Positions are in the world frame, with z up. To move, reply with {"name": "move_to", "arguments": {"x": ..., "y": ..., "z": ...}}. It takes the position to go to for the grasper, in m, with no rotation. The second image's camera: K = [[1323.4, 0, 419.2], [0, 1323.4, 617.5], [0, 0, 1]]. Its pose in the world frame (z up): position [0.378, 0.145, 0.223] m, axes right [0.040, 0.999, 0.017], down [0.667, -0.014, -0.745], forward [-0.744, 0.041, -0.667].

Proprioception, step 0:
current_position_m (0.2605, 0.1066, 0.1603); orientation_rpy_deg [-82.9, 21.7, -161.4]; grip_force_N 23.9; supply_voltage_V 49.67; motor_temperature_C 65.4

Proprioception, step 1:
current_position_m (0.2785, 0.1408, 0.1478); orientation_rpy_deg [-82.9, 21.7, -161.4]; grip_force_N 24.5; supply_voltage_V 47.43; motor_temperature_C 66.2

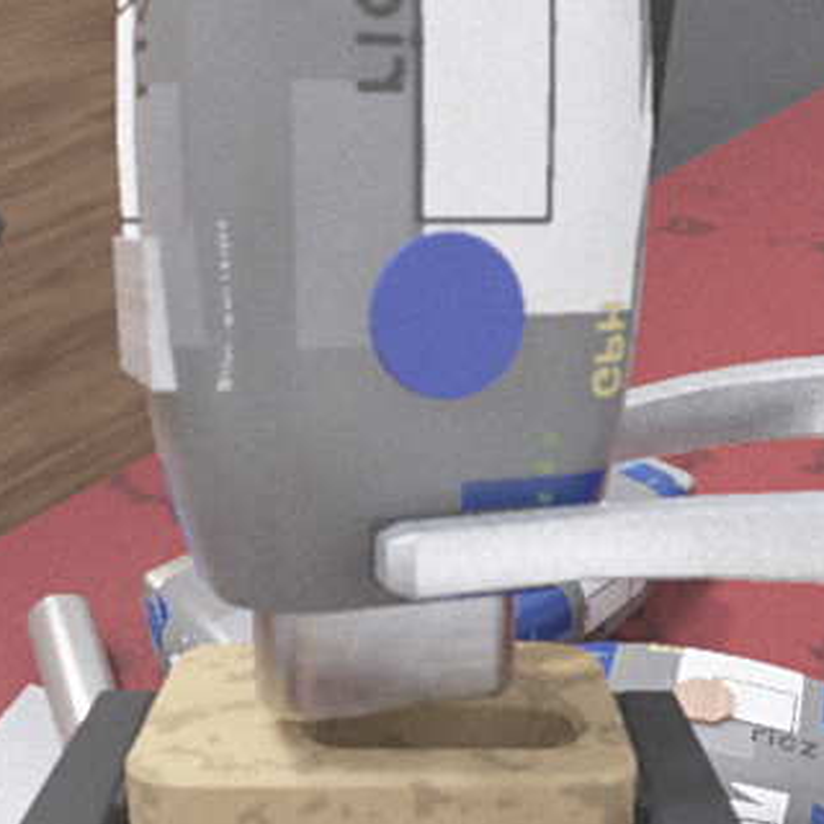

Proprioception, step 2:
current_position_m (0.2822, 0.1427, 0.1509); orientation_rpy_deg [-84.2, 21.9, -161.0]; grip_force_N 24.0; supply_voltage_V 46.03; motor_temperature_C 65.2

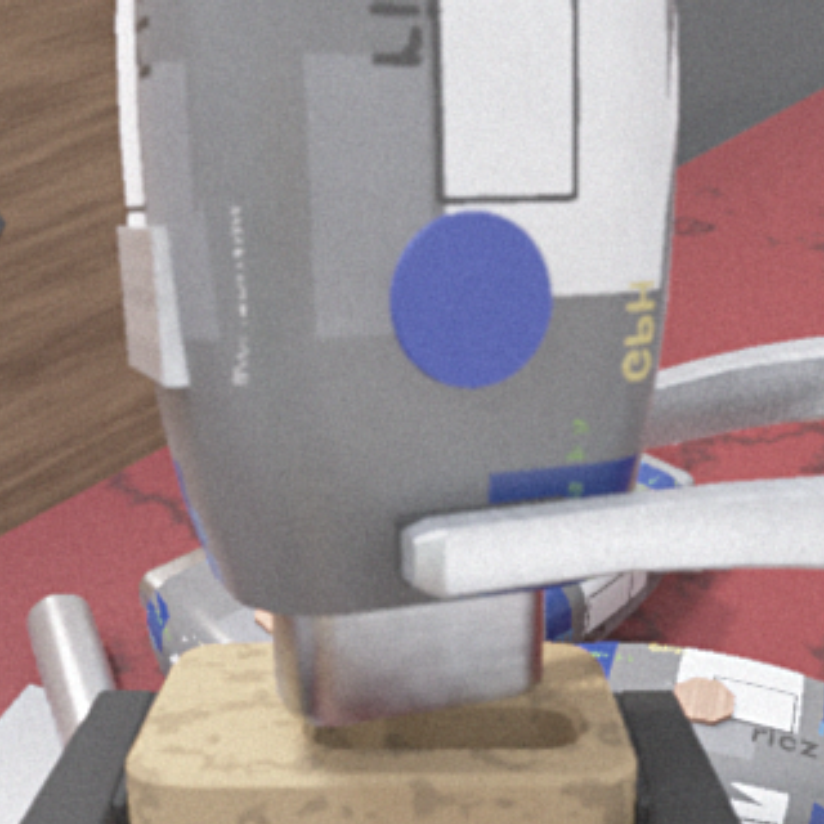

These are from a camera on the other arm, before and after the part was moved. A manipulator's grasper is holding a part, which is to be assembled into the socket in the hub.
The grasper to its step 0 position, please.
{"name": "move_to", "arguments": {"x": 0.2605, "y": 0.1066, "z": 0.1603}}
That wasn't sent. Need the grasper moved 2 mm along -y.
{"name": "move_to", "arguments": {"x": 0.2822, "y": 0.1407, "z": 0.1509}}
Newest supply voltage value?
46.03 V
